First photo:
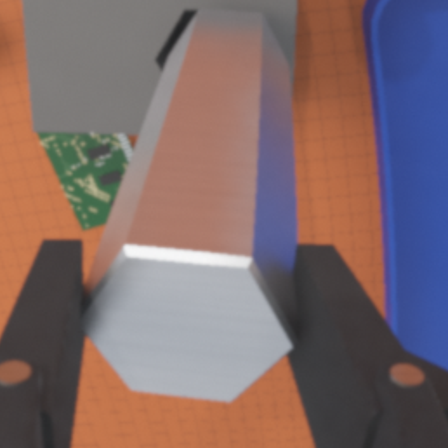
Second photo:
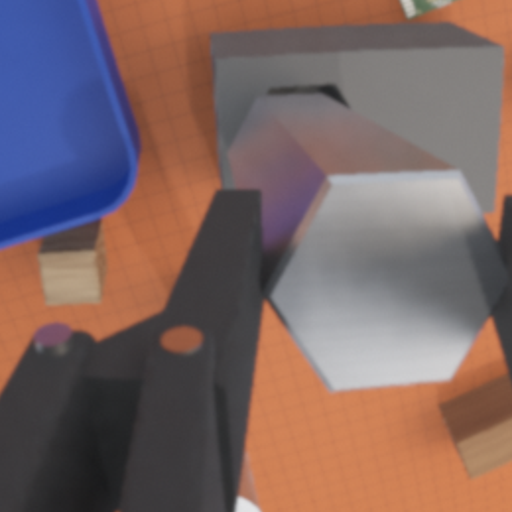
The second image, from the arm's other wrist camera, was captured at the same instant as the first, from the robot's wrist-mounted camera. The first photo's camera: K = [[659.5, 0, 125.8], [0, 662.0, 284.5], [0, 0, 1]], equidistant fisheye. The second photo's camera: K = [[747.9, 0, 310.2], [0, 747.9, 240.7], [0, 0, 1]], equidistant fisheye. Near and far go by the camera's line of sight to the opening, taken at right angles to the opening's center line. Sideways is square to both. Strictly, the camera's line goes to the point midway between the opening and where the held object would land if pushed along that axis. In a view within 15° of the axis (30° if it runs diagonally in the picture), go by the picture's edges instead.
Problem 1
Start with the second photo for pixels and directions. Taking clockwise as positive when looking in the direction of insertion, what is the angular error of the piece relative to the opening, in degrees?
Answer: 1.7°

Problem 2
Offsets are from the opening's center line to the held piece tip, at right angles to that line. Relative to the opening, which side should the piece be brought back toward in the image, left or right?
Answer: Right

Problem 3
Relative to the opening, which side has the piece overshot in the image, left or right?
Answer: Left

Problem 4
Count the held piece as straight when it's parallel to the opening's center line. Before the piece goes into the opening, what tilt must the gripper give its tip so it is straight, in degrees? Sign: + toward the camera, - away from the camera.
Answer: +8.0°
